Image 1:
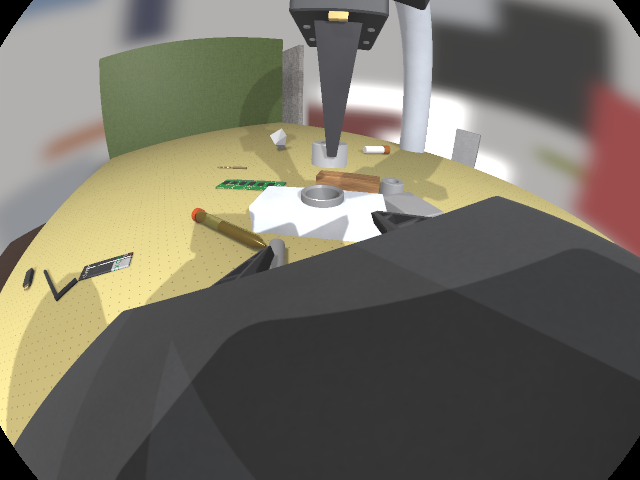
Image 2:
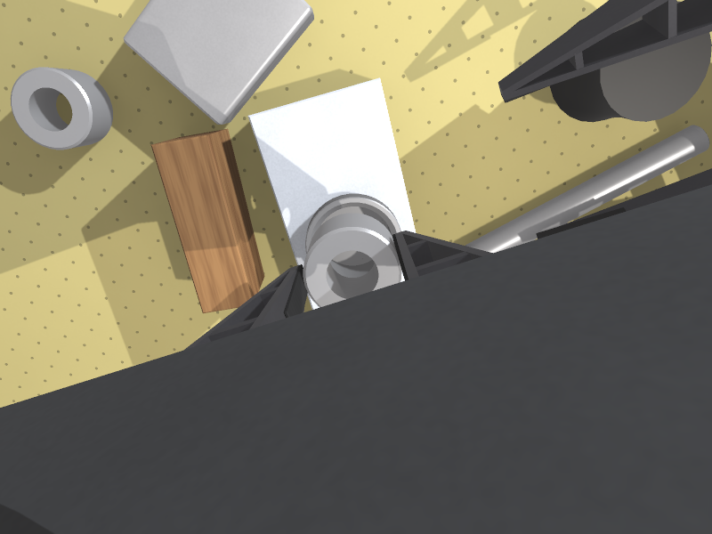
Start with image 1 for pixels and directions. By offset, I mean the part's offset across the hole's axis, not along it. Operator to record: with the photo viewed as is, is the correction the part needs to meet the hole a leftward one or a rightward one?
Leftward
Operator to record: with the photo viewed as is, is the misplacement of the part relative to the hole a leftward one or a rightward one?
Rightward
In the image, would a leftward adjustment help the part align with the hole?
Yes
